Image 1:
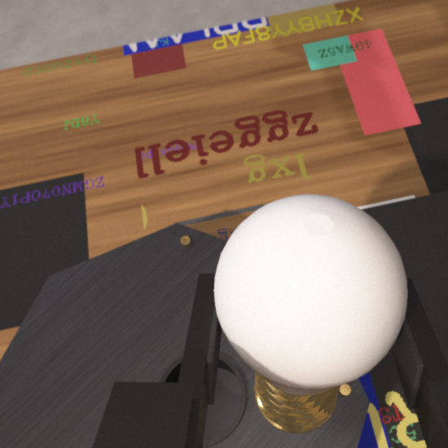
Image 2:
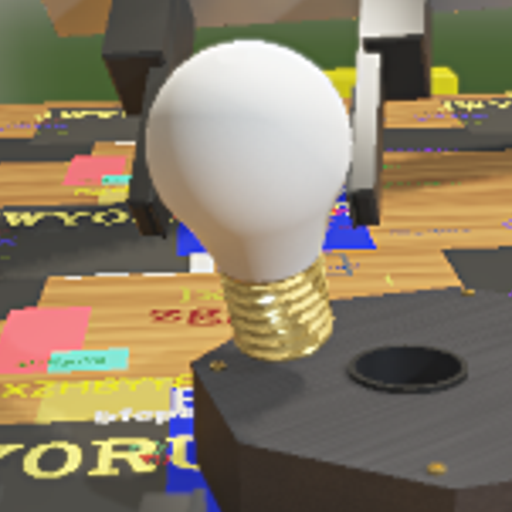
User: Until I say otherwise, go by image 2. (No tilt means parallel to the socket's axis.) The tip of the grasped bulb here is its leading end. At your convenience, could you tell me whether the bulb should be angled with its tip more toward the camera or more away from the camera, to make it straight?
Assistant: Toward

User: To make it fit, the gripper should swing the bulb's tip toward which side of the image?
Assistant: Left

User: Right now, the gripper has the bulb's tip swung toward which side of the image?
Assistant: Right

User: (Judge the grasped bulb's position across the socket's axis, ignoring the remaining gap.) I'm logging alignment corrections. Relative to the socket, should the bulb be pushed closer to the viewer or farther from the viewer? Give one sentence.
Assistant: It should be pushed closer to the viewer.

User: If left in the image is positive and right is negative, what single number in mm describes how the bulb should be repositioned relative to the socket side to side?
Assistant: -31.1 mm
